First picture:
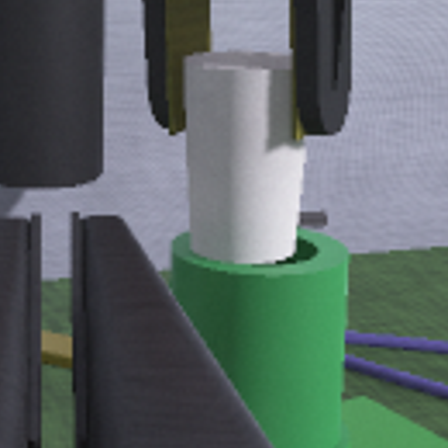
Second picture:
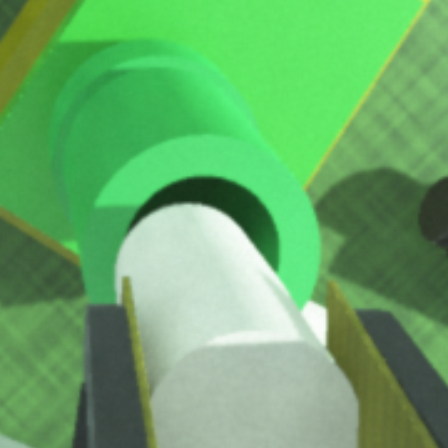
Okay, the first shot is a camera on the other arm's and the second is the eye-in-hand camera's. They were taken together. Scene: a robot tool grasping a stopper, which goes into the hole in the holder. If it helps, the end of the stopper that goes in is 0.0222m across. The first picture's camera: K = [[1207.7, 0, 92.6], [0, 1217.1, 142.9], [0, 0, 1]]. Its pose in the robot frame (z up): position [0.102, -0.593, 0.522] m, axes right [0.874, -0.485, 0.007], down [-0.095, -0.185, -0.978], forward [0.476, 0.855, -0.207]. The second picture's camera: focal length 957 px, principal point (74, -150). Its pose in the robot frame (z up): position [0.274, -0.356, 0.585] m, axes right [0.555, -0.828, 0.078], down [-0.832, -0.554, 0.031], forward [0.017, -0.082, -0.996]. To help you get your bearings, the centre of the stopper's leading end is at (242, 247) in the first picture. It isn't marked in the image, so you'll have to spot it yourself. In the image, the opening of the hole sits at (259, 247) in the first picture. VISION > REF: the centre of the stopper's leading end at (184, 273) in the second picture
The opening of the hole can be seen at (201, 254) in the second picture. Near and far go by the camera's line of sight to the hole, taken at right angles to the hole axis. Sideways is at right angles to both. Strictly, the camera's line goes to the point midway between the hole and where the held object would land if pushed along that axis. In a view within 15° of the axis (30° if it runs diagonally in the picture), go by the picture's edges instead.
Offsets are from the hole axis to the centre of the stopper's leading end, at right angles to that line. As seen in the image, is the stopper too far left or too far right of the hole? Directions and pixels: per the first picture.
Too far left

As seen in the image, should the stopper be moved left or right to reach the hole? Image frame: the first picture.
Right

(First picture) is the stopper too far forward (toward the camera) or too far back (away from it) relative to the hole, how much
too far forward, 1 mm
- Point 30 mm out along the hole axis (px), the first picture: (264, 92)
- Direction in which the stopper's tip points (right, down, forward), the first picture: [0.00, 0.98, 0.22]
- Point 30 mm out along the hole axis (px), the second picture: (259, 378)
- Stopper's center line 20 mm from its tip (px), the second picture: (216, 354)
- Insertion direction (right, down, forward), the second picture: [-0.08, -0.03, 1.00]
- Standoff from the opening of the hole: 0 mm
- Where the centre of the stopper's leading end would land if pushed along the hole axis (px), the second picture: (184, 272)
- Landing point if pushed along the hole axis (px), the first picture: (242, 248)

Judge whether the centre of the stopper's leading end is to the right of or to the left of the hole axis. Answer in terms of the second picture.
Left

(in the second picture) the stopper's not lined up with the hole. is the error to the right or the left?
to the left
